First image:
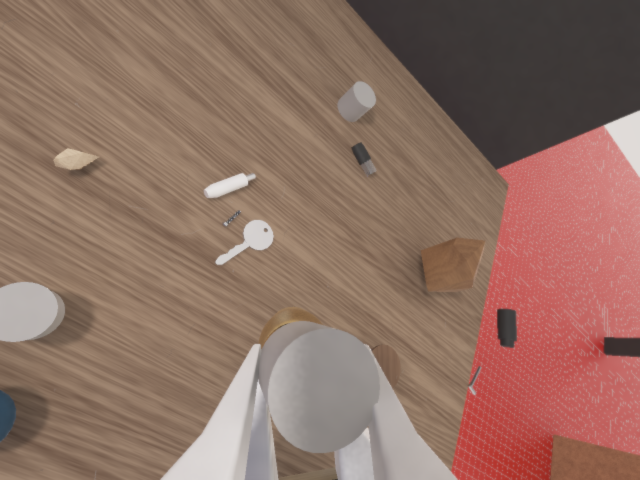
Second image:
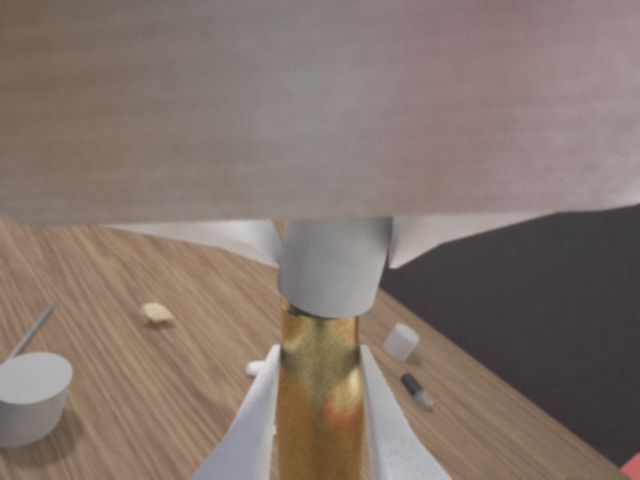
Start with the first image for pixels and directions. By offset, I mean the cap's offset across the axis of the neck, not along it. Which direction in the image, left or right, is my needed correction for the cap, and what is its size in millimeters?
Left, 2 mm
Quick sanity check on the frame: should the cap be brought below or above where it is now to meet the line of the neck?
Above
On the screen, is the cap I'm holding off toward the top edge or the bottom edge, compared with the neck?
bottom
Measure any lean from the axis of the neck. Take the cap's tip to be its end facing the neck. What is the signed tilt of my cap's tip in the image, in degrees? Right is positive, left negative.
-10.3°
